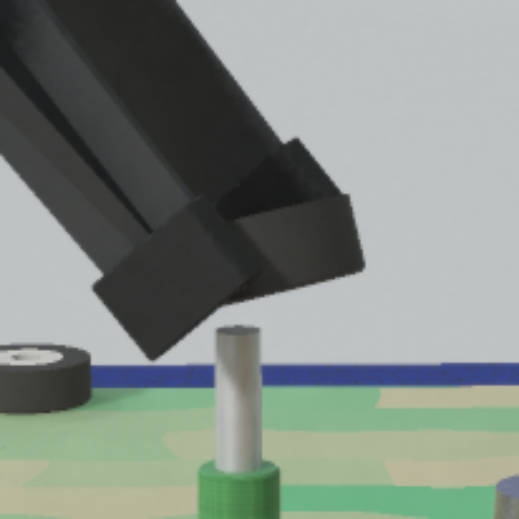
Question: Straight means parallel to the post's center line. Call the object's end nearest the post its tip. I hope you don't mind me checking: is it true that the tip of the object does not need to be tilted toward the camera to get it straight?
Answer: Yes

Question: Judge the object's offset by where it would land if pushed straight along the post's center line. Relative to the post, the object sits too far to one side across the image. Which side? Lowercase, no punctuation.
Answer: right

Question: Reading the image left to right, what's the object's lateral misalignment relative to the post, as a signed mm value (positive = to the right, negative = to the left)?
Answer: +2.9 mm

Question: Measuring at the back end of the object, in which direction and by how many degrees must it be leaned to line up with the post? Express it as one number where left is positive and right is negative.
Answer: -13°

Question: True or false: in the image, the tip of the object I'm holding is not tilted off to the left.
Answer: True

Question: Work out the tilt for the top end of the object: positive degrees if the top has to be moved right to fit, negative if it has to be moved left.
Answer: +13°
